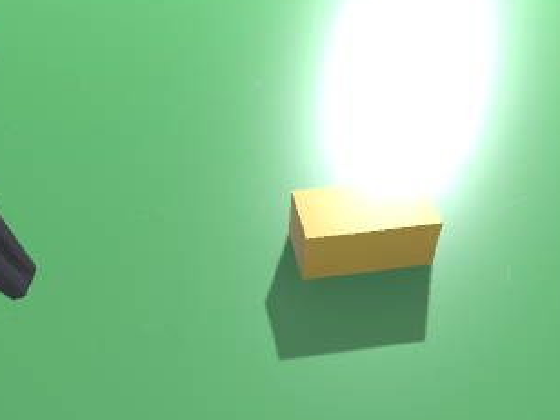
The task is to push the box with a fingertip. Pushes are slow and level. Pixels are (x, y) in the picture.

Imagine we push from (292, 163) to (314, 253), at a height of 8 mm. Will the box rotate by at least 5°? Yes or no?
Yes
